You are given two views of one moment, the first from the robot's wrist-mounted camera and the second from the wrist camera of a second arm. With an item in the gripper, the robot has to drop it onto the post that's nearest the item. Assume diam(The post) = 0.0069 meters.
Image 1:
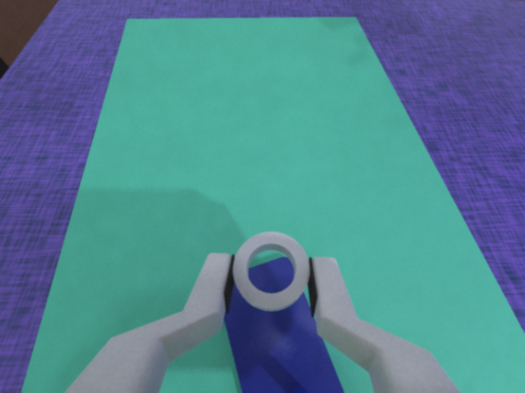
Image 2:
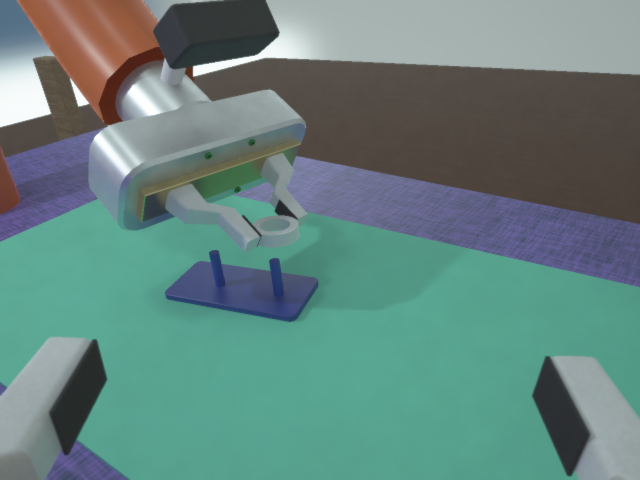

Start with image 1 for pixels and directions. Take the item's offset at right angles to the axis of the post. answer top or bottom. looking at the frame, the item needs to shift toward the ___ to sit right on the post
bottom
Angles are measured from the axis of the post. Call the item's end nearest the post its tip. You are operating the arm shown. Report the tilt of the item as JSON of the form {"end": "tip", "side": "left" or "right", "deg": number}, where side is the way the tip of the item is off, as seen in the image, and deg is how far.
{"end": "tip", "side": "right", "deg": 3}
